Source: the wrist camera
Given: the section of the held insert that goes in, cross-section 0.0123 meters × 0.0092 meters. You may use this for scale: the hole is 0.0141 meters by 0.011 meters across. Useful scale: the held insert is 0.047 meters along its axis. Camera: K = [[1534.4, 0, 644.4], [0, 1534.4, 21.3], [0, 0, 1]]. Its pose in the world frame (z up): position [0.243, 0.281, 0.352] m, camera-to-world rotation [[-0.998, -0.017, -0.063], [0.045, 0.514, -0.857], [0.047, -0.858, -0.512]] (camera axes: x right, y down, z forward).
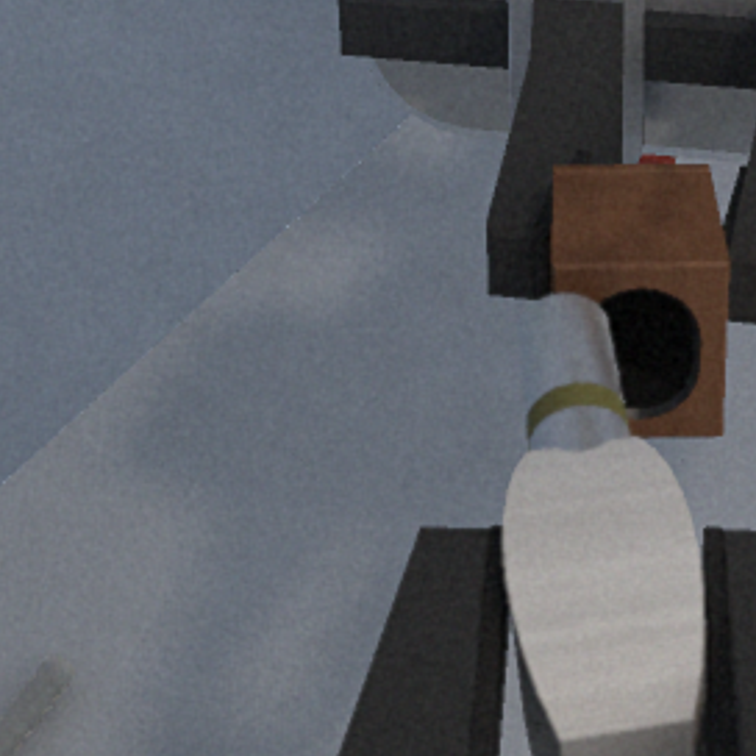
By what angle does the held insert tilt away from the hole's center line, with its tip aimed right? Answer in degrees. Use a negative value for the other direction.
-5
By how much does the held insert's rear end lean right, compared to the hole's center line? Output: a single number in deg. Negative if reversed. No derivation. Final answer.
5
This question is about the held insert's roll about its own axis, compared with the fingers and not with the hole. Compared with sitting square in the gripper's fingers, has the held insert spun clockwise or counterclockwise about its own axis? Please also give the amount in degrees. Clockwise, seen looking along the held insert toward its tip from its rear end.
4 degrees counterclockwise
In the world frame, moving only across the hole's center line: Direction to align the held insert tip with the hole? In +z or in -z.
-z
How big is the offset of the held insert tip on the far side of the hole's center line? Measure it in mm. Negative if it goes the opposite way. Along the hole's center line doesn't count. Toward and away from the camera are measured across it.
-3.5
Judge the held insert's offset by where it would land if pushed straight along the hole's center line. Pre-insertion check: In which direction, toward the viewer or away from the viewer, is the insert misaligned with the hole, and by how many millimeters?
Toward the viewer, 3.5 mm
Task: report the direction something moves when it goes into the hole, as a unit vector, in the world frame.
[0.00, -0.98, -0.18]
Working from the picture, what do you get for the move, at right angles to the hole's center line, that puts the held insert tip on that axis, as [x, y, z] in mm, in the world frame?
[-7.9, 0.5, -2.9]
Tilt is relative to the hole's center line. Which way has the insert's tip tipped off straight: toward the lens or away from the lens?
Toward the lens, by 10°.
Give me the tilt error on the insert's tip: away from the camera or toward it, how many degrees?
Toward the camera, 10°
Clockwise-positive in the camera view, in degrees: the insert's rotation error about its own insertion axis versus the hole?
-4°
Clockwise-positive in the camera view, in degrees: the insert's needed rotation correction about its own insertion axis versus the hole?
4°
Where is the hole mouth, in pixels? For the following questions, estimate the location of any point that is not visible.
x=640, y=354
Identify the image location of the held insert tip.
x=562, y=338
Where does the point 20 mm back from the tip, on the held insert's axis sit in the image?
x=586, y=491
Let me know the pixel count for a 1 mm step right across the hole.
9.8
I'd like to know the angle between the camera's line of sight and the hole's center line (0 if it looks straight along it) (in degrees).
33
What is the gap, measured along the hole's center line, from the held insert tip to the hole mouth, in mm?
1.8
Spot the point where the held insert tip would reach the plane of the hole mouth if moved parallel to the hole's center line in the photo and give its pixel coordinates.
x=562, y=329
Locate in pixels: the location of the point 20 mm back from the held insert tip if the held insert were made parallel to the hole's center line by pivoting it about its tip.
x=563, y=462
